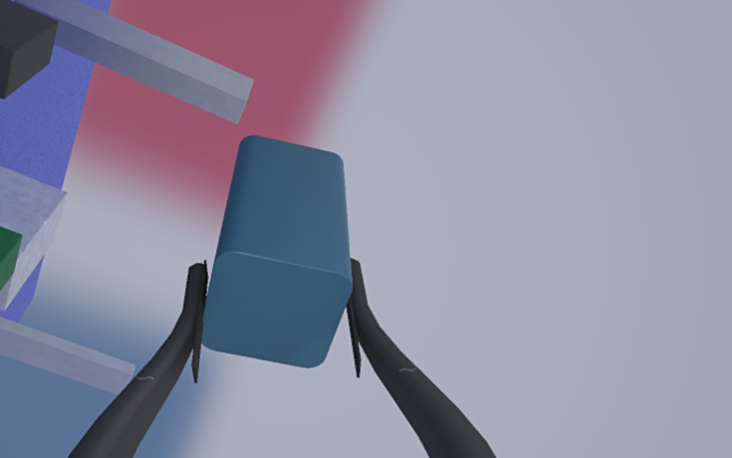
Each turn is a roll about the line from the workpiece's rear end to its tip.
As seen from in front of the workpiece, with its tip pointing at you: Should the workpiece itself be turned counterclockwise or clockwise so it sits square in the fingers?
clockwise

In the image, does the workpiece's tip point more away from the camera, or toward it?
away

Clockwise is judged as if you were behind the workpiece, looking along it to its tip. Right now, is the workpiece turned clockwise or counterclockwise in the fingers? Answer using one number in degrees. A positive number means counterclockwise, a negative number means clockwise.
-14

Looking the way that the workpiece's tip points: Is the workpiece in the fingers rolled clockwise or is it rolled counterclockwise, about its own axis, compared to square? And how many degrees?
14° clockwise
